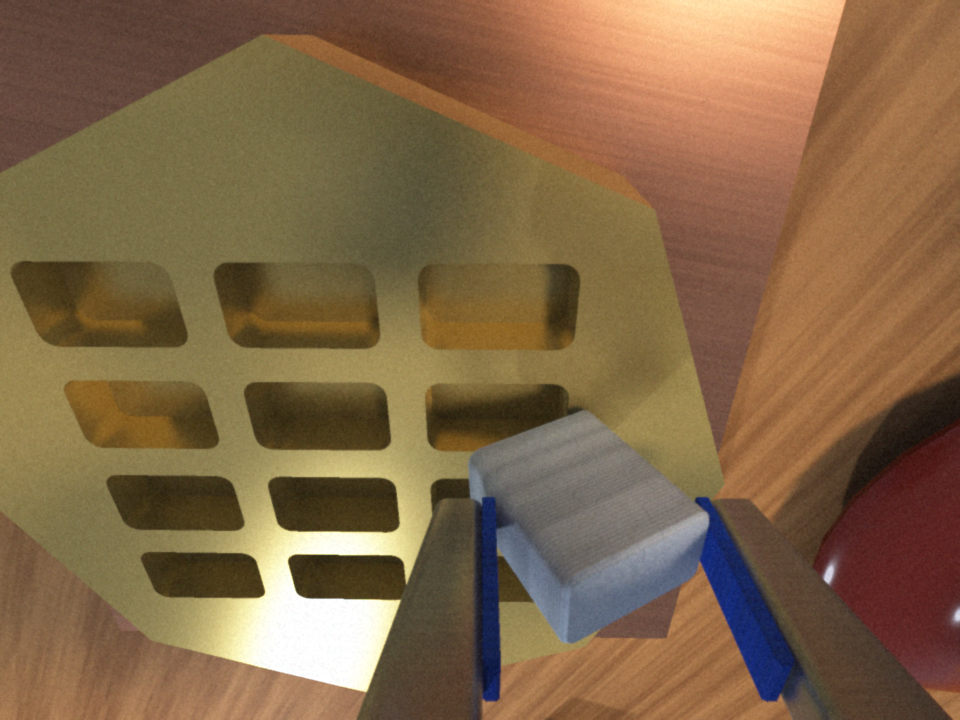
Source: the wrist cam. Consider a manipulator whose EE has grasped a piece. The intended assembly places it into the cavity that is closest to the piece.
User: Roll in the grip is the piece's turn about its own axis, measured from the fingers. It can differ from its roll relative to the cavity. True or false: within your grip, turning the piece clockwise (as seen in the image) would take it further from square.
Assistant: False
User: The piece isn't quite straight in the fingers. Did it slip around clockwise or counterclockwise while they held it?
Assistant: It slipped around counterclockwise, 3 degrees.
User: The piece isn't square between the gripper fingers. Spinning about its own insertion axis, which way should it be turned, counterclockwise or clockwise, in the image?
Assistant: clockwise
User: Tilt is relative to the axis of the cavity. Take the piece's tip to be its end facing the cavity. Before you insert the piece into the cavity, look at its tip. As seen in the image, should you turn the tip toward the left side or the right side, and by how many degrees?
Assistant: The right side, 28 degrees
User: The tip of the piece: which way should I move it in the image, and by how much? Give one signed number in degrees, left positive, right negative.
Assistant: -28°
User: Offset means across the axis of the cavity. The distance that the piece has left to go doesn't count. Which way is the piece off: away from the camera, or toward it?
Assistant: away
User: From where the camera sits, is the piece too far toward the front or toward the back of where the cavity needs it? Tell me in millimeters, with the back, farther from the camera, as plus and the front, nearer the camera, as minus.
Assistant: +4.1 mm
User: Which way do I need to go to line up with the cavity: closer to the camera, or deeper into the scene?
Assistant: Closer to the camera.
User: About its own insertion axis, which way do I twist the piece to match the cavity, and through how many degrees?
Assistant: Clockwise, through 3 degrees.
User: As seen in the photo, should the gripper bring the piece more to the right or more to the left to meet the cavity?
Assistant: It should bring it more to the left.
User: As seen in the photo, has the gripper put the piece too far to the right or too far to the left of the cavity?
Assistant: It has put it too far to the right.
